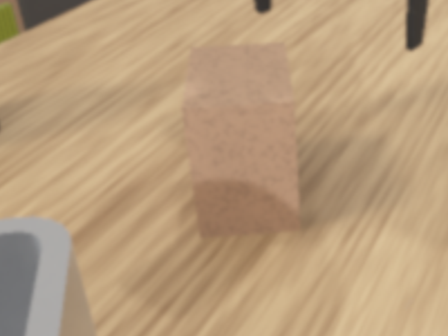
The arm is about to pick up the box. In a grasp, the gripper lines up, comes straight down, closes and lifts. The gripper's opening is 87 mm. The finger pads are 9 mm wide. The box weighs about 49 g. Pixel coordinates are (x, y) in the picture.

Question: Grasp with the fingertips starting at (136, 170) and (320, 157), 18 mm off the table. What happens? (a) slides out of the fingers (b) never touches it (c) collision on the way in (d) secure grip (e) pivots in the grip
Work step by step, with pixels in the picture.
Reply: Way in: clear.
The fingers overlap it by 46 mm from their tips.
Width at the pads: 45 mm
Once gripped, the pads press on it head-on.
Weight: about 49 g
Center of mass: (243, 136), 1 mm horizontally from the middle of where it's gripped
The pads can hold that.
Answer: d
